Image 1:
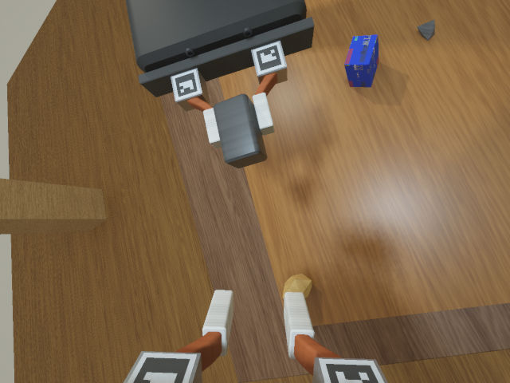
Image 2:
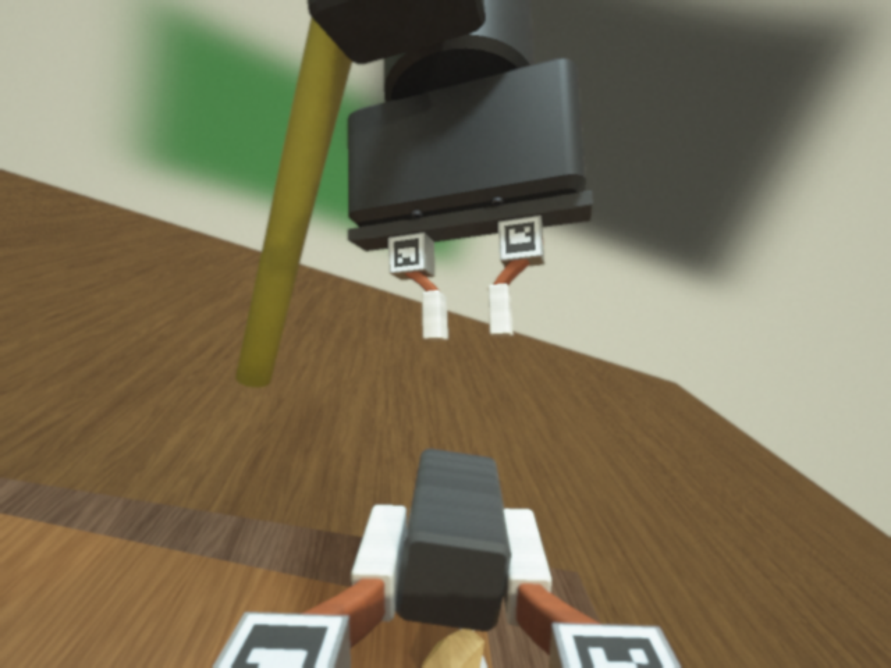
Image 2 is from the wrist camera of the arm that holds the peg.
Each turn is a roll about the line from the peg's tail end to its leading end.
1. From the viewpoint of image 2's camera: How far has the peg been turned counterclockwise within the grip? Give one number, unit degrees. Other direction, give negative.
-7.5
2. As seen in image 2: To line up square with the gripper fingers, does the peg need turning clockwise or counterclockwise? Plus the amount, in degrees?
Counterclockwise, 7.5 deg
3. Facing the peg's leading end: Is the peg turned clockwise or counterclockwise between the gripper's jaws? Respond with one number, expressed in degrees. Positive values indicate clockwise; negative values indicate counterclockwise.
-7.5
